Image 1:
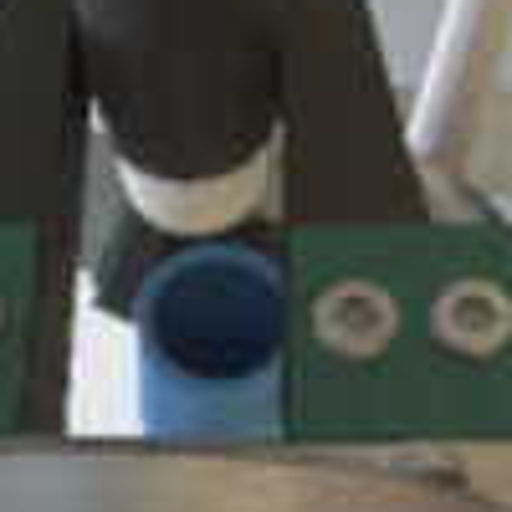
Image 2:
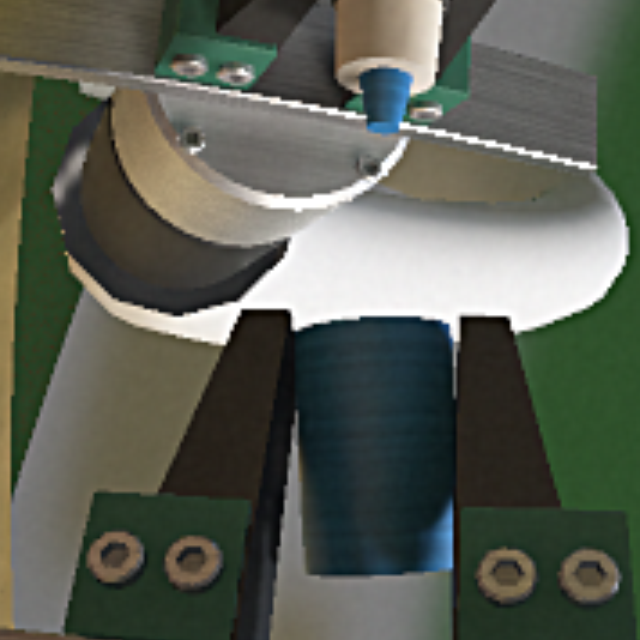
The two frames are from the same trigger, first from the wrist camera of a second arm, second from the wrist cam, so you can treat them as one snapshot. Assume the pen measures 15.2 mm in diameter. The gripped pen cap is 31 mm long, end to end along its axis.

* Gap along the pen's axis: 28 mm
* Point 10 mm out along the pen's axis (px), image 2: (379, 197)
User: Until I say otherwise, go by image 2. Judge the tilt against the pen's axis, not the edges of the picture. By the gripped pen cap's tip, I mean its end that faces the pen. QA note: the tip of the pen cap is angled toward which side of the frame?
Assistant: Left
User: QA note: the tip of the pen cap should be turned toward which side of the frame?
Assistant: Right
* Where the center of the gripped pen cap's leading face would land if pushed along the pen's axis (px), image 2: (382, 123)
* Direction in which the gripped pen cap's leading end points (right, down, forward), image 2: [-0.06, -0.99, 0.10]
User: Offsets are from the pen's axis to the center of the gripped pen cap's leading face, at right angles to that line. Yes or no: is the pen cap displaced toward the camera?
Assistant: Yes
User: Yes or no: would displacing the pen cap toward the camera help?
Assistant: No
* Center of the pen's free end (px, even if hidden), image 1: (199, 211)
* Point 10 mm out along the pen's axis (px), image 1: (204, 258)
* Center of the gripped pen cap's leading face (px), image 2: (372, 329)
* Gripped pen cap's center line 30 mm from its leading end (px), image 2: (384, 564)
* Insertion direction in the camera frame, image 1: [0.00, -0.60, -0.80]
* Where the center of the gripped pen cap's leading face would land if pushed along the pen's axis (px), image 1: (208, 198)
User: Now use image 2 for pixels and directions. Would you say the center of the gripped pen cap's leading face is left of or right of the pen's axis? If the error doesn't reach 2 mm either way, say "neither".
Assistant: neither
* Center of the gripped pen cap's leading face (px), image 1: (219, 318)
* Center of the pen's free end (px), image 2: (383, 128)
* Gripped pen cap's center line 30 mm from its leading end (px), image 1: (211, 404)
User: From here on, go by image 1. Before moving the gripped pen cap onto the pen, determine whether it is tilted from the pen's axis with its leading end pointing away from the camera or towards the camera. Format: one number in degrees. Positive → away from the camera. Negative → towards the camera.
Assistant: -3
